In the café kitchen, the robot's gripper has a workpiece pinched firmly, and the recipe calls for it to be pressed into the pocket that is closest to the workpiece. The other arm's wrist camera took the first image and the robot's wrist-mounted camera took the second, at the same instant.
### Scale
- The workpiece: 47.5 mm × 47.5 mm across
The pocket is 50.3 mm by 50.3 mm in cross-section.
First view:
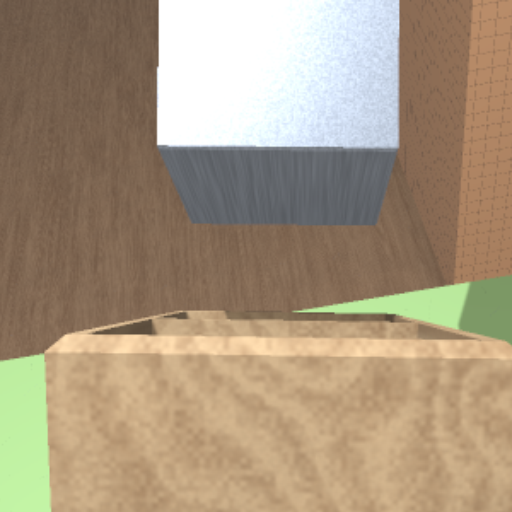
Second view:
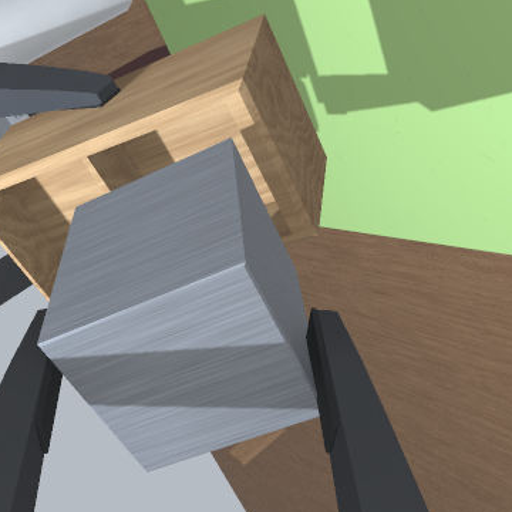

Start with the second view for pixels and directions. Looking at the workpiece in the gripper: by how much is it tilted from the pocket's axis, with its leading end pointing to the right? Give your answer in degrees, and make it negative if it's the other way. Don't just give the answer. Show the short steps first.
Leading end at (190, 239)
50 mm back along its center line: (189, 357)
If it were straight, that would be at (146, 370)
The difference has a component of 35.9 px to the right
At about 4.31 px/mm, that's 35.9 / 4.31 = 8.3 mm
Its rear end leans asin(8.3 / 50) = 10° that way, so its leading end points to the left
Answer: -10

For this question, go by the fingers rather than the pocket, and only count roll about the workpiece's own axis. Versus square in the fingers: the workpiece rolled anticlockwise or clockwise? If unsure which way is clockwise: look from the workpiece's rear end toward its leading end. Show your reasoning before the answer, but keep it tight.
Across its leading end, its midline runs from (120, 267) to (264, 208)
Square in the fingers, that would run from (109, 238) to (270, 239)
So it's rolled about 27° anticlockwise
Answer: anticlockwise

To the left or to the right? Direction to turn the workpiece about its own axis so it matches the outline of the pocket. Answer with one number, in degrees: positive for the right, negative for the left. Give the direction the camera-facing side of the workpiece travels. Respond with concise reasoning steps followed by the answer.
Across its leading end, its midline runs from (120, 267) to (264, 208)
Matched to the pocket, that would run from (121, 269) to (263, 206)
So it's rolled about 1° to the right
Answer: -1

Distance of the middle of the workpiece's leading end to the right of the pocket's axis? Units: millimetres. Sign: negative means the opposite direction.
4.2

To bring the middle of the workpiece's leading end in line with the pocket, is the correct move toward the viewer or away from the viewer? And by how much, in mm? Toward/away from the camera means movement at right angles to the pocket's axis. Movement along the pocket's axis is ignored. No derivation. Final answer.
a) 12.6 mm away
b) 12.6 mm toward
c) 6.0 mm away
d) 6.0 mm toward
c

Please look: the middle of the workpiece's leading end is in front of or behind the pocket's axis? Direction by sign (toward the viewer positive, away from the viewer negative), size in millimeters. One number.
6.0

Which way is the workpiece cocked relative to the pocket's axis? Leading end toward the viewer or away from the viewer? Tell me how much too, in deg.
away, 9 degrees

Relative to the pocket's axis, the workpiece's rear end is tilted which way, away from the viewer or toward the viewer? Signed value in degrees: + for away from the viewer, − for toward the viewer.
-9

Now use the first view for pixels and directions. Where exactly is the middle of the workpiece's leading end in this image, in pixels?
(281, 192)

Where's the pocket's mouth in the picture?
(285, 315)

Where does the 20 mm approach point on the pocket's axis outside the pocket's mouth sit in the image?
(287, 223)

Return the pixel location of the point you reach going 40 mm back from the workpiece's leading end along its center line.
(283, 20)

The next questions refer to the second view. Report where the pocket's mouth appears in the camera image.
(190, 195)

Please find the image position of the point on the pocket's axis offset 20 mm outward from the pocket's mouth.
(177, 233)

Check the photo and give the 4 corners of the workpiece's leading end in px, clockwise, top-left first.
(78, 206), (230, 139), (293, 268), (157, 321)

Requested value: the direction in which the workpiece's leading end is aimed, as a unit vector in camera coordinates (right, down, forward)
[-0.02, -0.60, 0.80]

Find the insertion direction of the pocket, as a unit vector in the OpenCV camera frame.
[0.19, -0.67, 0.72]

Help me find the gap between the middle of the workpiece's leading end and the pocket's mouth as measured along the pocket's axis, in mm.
27.4 mm

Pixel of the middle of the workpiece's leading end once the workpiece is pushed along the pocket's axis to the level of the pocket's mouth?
(208, 185)

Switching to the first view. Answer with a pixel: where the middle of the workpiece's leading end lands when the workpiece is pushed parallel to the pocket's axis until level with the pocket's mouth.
(279, 314)

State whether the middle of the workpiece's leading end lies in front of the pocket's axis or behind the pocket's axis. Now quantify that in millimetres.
behind, 7.2 mm

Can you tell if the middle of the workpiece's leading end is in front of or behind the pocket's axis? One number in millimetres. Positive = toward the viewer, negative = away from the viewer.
-7.2

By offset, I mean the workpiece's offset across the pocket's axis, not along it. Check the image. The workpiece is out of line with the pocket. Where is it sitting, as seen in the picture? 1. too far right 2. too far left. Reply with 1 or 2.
2

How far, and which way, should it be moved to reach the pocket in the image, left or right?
1.4 mm right

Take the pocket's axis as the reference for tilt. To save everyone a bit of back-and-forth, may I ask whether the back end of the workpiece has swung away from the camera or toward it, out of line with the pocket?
Away

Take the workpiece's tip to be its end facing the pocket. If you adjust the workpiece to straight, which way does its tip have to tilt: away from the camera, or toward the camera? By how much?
Away from the camera, 13 degrees
